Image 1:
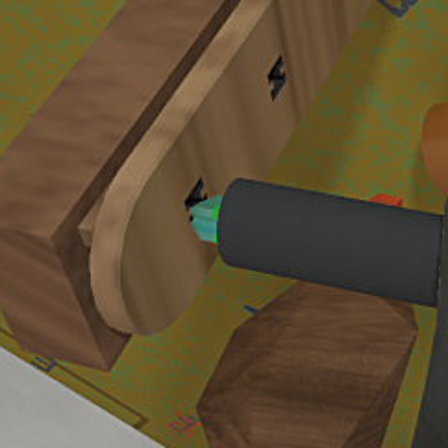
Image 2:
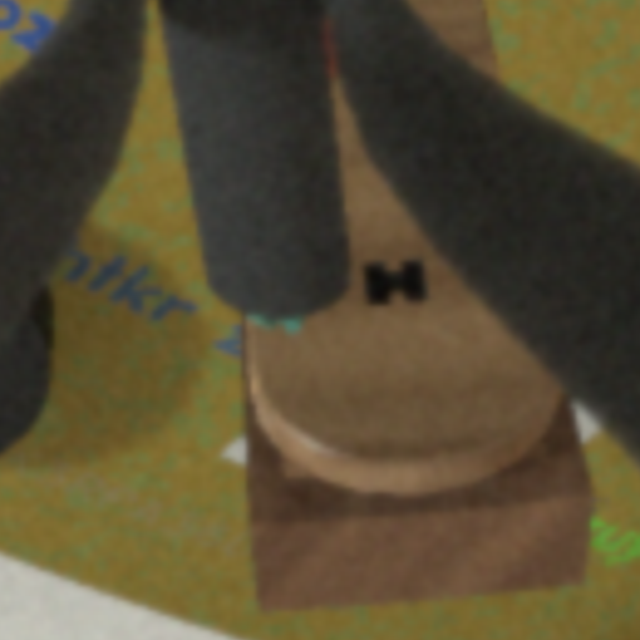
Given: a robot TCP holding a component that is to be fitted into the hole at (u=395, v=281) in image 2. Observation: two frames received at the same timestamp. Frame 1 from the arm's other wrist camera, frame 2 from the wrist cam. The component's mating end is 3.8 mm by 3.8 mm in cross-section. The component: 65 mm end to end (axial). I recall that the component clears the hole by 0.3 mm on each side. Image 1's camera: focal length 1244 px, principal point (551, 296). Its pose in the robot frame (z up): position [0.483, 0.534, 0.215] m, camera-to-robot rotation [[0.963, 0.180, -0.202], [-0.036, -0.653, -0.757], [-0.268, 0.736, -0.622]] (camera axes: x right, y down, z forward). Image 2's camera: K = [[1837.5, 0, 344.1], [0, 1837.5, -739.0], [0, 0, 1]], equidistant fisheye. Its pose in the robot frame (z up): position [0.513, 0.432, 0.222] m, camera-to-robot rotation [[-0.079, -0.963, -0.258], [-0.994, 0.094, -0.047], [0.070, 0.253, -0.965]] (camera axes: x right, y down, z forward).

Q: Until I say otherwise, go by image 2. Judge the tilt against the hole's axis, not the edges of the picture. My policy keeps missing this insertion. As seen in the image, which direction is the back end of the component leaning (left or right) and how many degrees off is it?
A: Left, 3 degrees

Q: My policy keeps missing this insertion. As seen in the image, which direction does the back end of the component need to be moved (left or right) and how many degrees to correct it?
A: Right, 3 degrees

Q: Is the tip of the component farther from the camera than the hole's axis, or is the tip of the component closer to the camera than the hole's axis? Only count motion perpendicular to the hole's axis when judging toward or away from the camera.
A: closer

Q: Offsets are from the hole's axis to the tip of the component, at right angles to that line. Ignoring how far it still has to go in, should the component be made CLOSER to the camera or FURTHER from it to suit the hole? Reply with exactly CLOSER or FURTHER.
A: FURTHER

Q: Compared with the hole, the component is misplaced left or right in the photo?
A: Left

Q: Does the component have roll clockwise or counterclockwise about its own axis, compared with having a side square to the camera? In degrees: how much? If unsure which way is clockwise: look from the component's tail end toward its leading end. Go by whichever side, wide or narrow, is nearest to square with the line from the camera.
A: Unclear from this view: somewhere between 33 deg clockwise and 1 deg clockwise. I'd look again from closer, or from another side.

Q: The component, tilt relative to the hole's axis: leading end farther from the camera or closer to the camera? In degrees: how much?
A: farther, 1 deg

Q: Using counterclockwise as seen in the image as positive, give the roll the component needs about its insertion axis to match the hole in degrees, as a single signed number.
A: 24
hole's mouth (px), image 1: (196, 202)
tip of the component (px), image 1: (195, 214)
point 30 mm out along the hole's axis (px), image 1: (434, 254)
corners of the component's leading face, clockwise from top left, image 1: (189, 209), (199, 202), (200, 220), (190, 226)
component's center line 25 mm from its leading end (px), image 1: (409, 255)
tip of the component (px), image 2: (285, 320)
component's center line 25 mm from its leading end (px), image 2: (246, 52)
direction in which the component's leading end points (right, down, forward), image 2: [0.08, 0.96, 0.27]
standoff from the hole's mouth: 6 mm
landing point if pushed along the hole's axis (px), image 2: (289, 373)
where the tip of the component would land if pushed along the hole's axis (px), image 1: (146, 203)

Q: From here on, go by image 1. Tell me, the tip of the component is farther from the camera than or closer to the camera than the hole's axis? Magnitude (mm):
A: closer, 12 mm

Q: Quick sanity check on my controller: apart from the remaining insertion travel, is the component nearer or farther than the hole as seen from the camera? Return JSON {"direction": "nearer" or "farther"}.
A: {"direction": "nearer"}
